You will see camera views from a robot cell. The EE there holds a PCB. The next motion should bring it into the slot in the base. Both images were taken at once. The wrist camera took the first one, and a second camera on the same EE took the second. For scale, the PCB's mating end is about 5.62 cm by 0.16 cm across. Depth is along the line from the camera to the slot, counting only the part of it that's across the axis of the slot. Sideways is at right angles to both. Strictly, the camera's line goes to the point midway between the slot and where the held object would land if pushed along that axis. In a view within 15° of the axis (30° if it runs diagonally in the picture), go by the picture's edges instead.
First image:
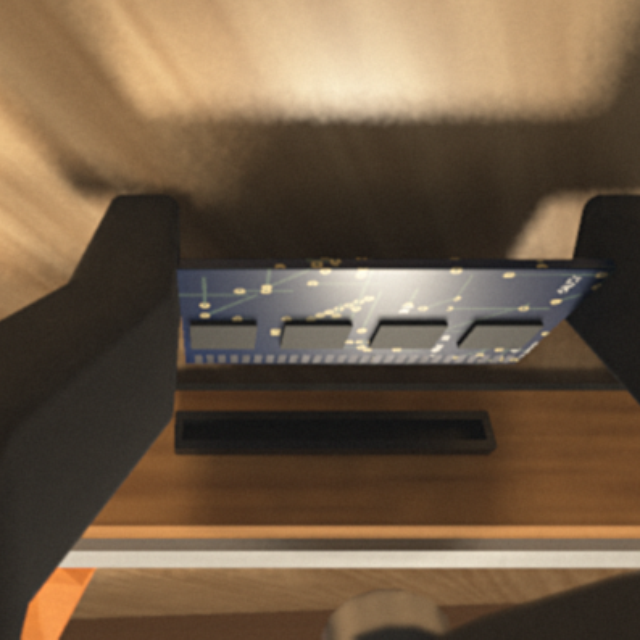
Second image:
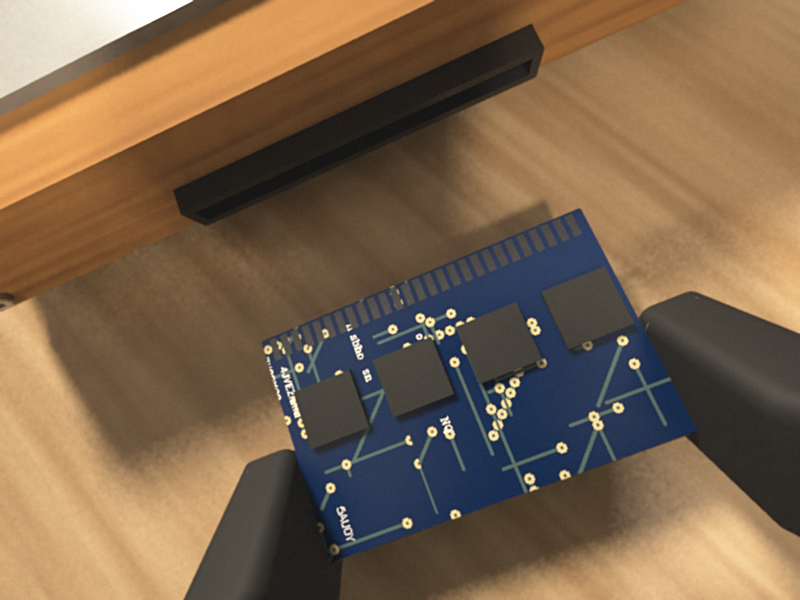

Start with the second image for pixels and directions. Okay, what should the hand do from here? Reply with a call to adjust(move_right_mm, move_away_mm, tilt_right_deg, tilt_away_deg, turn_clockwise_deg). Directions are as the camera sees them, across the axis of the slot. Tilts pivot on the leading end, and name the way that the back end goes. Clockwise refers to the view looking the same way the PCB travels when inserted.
adjust(-0.2, -5.0, 0, 2, 0)

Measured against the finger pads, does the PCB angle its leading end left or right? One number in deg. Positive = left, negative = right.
+0.1
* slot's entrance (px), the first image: [333, 429]
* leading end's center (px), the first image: [349, 359]
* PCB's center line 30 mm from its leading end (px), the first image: [386, 283]
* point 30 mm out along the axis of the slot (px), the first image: [361, 373]
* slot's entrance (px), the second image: [359, 144]
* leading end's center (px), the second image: [415, 277]
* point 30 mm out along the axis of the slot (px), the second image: [429, 316]
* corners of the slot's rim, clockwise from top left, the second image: [194, 213], [533, 58], [528, 75], [208, 220]
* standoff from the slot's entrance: 22.8 mm
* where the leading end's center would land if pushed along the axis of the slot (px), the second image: [366, 158]
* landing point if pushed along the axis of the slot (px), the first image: [330, 402]

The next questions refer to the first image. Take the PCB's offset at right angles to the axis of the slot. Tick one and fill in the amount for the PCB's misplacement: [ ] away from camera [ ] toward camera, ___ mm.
Away from camera, 4.3 mm

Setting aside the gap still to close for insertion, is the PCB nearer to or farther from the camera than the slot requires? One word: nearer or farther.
farther
